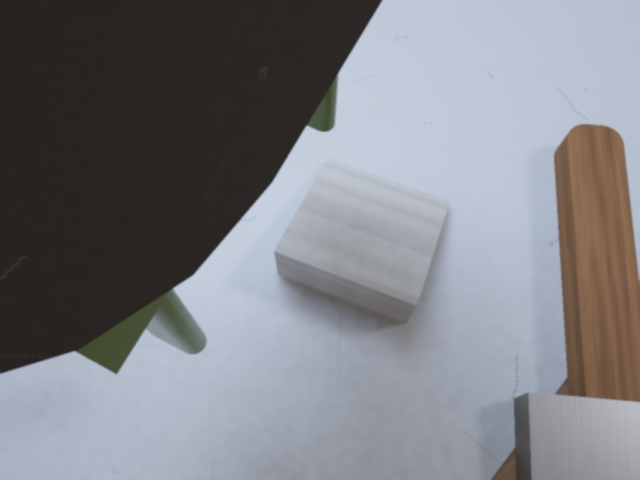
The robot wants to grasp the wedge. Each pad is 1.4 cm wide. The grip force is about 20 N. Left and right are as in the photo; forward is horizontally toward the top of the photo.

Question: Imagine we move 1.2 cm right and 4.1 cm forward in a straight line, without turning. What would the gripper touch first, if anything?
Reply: Nothing
